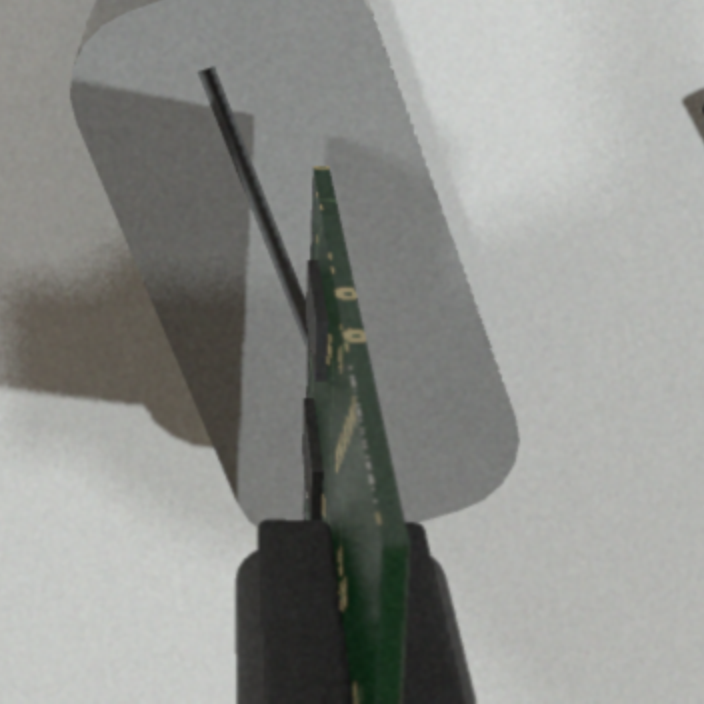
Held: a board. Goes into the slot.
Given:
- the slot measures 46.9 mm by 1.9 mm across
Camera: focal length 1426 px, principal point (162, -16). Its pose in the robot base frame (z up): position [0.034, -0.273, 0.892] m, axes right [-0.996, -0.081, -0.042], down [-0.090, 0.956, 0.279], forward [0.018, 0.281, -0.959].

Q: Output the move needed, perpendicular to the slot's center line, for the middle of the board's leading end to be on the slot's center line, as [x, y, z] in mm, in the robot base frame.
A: [3.6, -7.0, 0.0]
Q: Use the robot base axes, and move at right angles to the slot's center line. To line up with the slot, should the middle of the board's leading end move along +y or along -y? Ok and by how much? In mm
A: -y, 7.0 mm
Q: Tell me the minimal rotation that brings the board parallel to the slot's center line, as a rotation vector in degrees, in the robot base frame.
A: [-2, 0, 0]
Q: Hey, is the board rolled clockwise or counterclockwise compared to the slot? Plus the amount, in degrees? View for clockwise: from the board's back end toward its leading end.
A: Clockwise, 21 degrees
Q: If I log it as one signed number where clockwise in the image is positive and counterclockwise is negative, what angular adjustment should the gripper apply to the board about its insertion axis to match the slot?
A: -21°
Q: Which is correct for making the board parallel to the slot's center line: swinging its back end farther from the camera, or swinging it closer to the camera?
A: Farther
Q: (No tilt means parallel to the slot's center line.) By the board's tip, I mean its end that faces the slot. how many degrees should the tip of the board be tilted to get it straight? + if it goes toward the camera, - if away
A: +2°
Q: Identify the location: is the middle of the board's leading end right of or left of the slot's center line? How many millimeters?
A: Right, 2.1 mm
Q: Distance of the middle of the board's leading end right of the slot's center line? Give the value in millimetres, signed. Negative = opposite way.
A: 2.1
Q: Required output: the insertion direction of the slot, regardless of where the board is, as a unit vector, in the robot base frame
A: [0.00, 0.00, -1.00]
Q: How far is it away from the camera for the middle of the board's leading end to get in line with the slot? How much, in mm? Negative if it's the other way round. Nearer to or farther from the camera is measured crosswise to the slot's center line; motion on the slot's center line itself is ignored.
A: -7.6
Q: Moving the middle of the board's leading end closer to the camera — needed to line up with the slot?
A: Yes
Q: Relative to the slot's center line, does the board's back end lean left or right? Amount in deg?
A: Right, 1 degree
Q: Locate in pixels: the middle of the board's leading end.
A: (314, 383)
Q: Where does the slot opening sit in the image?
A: (281, 262)
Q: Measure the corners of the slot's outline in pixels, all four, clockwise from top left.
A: (197, 72), (214, 66), (360, 439), (344, 444)
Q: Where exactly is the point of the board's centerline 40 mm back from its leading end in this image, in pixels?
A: (351, 661)
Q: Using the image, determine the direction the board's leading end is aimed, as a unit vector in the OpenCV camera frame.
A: [0.04, -0.24, 0.97]
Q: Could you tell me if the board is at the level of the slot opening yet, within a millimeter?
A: No
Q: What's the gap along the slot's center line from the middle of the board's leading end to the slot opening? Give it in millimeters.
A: 11.7 mm
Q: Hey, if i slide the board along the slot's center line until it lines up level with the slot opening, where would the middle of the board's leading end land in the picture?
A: (307, 324)
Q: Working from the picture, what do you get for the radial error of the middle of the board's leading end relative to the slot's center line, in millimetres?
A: 7.9 mm
